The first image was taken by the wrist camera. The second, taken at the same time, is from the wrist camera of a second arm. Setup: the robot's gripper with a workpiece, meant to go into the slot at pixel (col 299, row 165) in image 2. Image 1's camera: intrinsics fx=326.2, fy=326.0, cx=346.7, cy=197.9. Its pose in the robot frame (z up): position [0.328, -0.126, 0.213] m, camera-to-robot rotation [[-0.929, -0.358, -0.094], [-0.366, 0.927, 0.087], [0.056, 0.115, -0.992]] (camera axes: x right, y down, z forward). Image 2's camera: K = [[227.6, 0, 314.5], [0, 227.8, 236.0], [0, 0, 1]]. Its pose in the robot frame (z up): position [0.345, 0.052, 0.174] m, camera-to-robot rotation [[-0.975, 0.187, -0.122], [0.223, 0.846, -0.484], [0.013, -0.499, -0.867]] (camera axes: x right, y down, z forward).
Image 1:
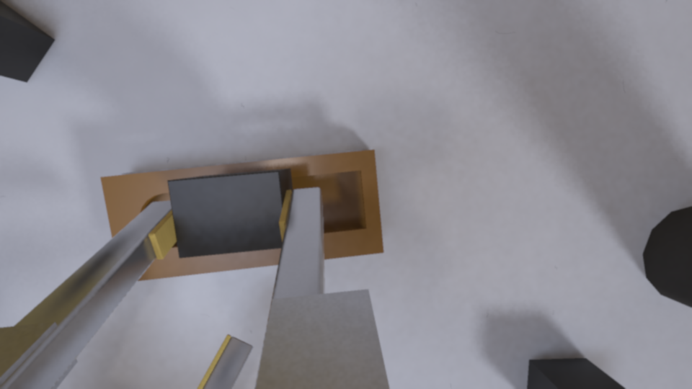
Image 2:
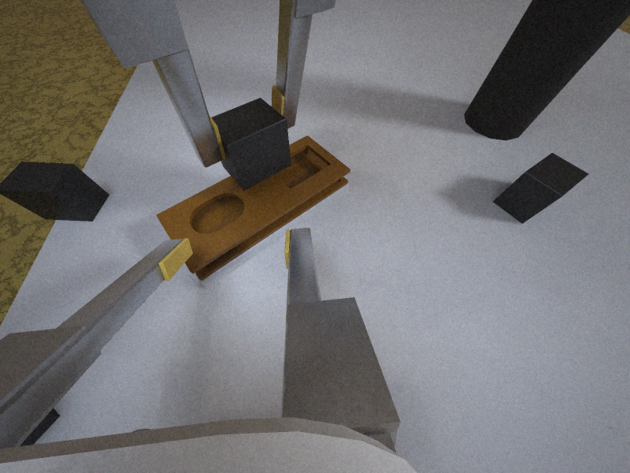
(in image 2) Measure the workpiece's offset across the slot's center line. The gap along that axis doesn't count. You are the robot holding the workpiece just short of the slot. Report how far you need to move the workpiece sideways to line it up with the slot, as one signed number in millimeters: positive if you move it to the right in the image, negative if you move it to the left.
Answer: +34.7 mm
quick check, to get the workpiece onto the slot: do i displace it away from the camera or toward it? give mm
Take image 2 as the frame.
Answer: away from the camera, 11.7 mm
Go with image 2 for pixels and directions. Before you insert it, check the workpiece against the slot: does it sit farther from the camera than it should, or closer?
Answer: Closer
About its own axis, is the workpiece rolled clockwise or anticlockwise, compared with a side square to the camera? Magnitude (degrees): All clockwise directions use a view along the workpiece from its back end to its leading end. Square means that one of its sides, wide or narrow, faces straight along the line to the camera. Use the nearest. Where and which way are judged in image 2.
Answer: 22 degrees anticlockwise
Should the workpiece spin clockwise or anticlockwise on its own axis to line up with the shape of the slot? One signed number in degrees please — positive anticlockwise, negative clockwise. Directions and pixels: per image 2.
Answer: +1
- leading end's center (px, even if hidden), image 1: (251, 202)
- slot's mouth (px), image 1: (323, 204)
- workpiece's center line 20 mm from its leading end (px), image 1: (241, 207)
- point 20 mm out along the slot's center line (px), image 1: (323, 209)
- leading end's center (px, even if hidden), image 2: (257, 166)
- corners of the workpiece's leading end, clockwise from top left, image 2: (224, 167), (269, 145), (290, 165), (244, 190)
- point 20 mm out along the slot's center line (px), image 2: (298, 146)
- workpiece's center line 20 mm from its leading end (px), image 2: (252, 145)
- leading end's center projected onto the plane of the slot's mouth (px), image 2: (261, 179)
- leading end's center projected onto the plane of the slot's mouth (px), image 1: (258, 198)
